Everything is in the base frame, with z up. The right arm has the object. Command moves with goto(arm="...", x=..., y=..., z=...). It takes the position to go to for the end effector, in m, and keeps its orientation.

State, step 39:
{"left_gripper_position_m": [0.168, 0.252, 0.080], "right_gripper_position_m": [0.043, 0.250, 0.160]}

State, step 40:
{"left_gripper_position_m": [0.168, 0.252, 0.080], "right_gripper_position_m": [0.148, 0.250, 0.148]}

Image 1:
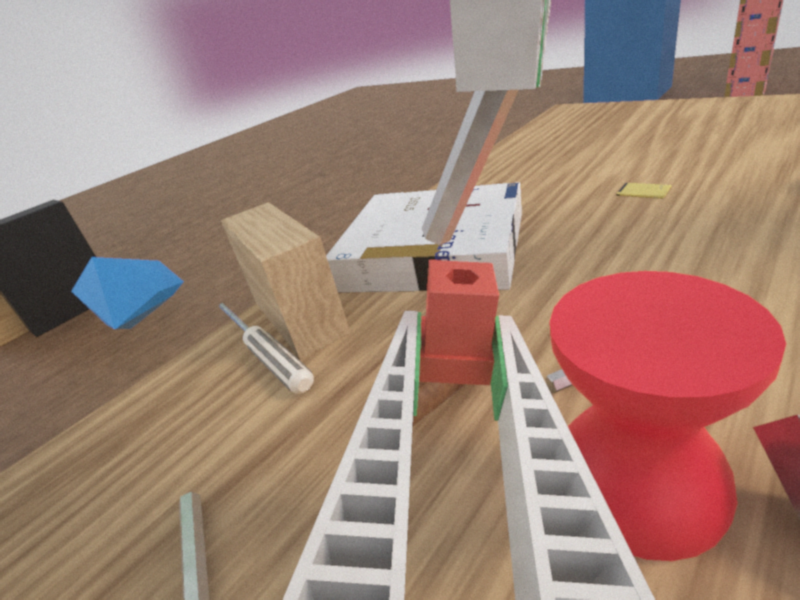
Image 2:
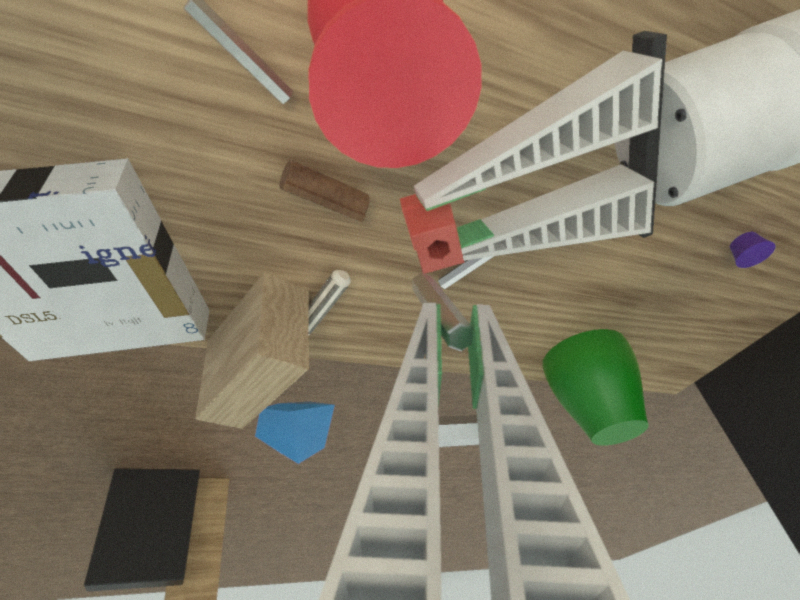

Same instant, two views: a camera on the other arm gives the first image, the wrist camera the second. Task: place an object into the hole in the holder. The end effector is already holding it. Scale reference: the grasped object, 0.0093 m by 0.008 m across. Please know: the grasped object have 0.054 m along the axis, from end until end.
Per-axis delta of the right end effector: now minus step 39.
[0.105, 0.000, -0.012]
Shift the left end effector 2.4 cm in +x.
goto(arm="left", x=0.192, y=0.252, z=0.080)
